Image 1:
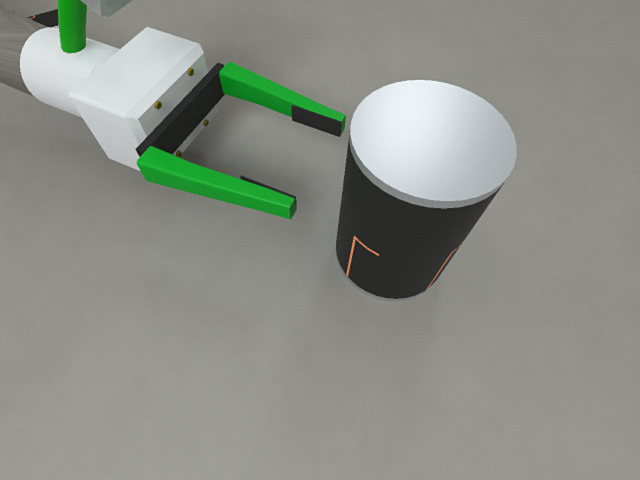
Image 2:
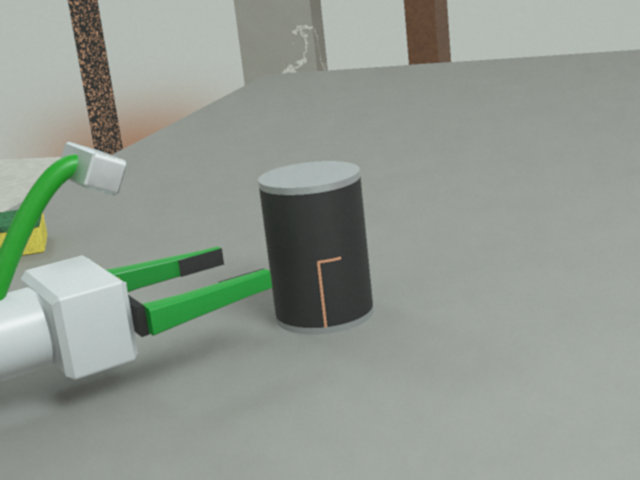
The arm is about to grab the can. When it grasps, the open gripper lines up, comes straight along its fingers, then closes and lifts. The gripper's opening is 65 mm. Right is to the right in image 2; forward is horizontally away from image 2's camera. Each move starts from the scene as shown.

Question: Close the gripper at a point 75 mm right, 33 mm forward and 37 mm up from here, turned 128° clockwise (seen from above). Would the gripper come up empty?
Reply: Yes.

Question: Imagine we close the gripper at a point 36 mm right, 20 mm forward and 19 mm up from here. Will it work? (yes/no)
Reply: no
